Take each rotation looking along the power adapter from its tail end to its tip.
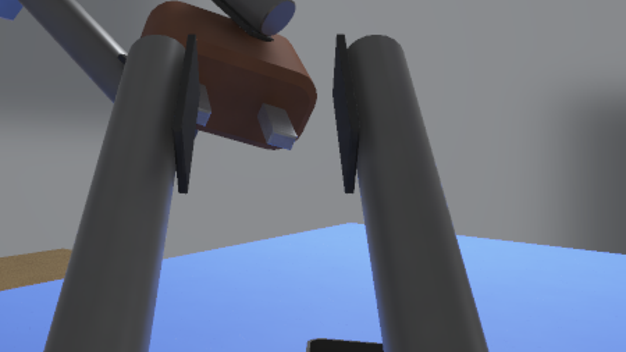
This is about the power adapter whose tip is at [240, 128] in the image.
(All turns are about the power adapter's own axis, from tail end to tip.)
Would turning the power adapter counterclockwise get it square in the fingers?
yes
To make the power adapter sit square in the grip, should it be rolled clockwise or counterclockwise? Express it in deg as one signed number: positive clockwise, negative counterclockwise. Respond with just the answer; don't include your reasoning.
-17
